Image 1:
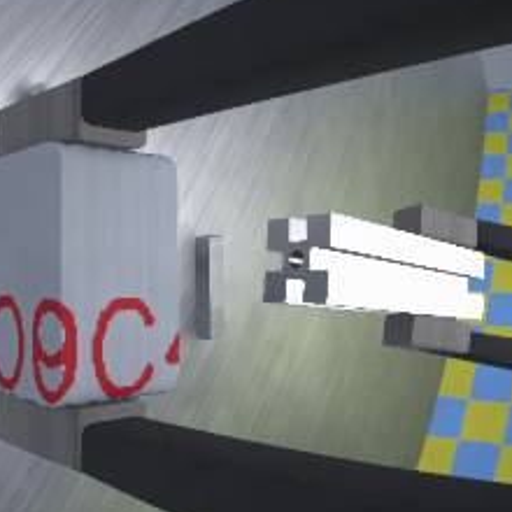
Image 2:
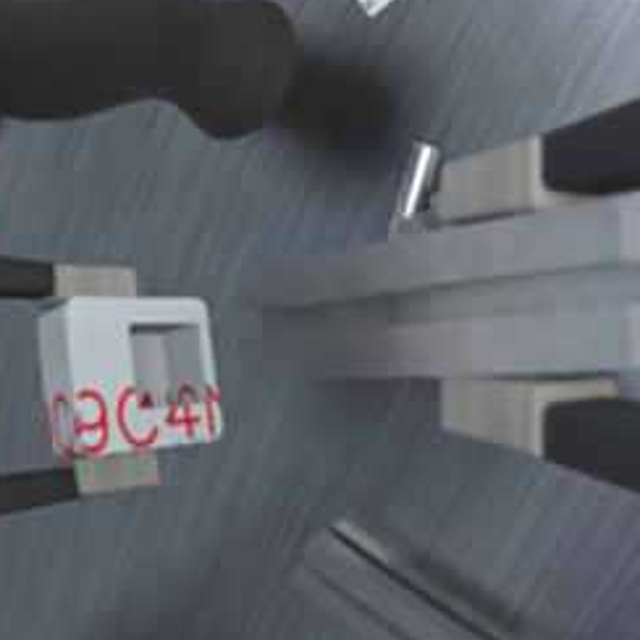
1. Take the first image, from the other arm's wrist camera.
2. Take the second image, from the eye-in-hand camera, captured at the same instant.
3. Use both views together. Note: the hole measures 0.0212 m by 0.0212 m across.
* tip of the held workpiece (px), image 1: (296, 259)
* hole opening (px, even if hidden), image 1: (84, 266)
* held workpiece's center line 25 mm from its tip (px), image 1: (358, 270)
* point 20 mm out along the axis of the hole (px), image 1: (166, 266)
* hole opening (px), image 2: (168, 364)
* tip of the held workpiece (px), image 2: (279, 323)
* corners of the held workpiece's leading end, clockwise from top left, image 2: (234, 270), (316, 272), (322, 371), (240, 378)
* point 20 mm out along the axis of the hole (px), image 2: (209, 353)
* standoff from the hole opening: 55 mm
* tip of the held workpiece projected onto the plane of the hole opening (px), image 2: (148, 360)
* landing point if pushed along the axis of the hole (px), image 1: (102, 258)

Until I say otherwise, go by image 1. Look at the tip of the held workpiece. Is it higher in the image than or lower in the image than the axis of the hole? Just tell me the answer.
higher

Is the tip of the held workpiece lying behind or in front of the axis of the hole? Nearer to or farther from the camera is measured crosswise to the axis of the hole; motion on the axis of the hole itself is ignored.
in front

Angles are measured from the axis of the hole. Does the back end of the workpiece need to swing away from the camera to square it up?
Yes

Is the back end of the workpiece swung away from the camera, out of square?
No

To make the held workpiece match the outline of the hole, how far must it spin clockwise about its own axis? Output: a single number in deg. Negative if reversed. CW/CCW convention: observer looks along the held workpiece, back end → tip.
0

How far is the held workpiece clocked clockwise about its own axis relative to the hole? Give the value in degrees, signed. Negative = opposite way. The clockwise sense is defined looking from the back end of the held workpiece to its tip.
0

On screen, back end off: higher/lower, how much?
Lower, 7°

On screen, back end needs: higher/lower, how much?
Higher, 7°

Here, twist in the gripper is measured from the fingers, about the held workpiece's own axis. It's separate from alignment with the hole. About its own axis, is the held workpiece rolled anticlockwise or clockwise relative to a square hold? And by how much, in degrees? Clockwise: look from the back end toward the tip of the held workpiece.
0°
